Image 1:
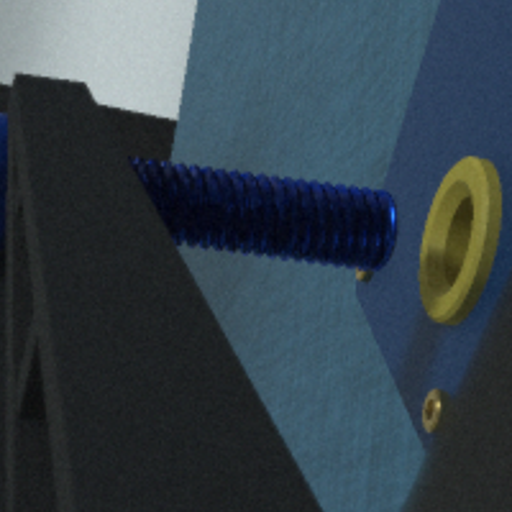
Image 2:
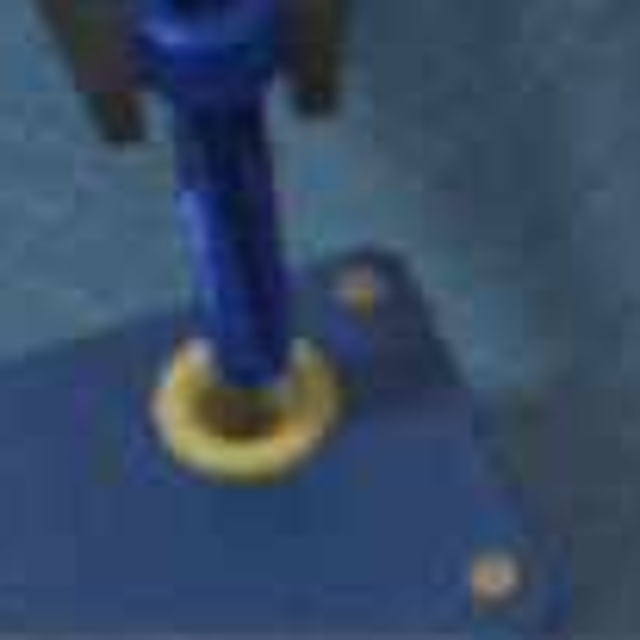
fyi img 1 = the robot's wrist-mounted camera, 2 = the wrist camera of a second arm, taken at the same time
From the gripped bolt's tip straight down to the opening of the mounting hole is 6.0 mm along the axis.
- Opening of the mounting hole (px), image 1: (448, 238)
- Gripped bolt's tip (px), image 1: (381, 231)
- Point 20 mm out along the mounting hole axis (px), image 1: (237, 194)
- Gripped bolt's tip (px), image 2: (252, 359)
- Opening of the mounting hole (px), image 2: (245, 395)
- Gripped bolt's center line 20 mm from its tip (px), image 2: (229, 196)
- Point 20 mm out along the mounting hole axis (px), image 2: (226, 261)
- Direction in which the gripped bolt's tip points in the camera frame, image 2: [0.04, 0.71, 0.71]
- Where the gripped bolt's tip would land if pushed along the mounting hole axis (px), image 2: (257, 398)
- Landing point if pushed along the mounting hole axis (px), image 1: (444, 244)
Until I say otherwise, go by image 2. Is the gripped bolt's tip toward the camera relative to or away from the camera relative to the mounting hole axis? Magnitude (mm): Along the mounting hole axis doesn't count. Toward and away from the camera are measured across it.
0.5 mm toward
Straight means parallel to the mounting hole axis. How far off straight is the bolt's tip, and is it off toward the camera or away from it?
8.5°, toward the camera
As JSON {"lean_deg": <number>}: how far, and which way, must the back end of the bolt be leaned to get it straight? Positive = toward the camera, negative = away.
{"lean_deg": 8.5}
